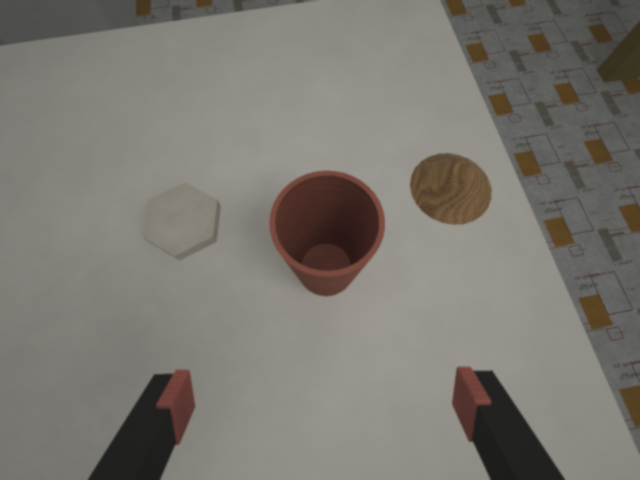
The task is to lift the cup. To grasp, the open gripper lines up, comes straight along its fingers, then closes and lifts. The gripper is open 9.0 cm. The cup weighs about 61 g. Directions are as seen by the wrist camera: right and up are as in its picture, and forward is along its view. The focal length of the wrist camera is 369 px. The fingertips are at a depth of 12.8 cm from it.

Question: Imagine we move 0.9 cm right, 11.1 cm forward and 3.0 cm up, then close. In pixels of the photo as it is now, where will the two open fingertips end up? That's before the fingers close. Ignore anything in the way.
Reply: [266, 272] and [405, 270]

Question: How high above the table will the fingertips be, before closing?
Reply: 7.0 cm

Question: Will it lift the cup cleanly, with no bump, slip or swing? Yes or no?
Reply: No

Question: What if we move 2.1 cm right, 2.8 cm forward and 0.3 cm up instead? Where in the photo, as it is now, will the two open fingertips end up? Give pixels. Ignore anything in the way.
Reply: [265, 354] and [478, 351]

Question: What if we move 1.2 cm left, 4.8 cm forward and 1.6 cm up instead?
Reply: [202, 313] and [391, 311]

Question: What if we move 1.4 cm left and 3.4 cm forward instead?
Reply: [187, 357] and [393, 354]

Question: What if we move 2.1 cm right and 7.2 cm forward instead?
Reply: [278, 334] and [444, 332]

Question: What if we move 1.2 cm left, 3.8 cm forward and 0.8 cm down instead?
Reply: [195, 373] and [396, 371]

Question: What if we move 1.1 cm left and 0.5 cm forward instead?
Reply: [168, 382] and [418, 379]

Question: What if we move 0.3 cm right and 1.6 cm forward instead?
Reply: [214, 371] and [445, 368]
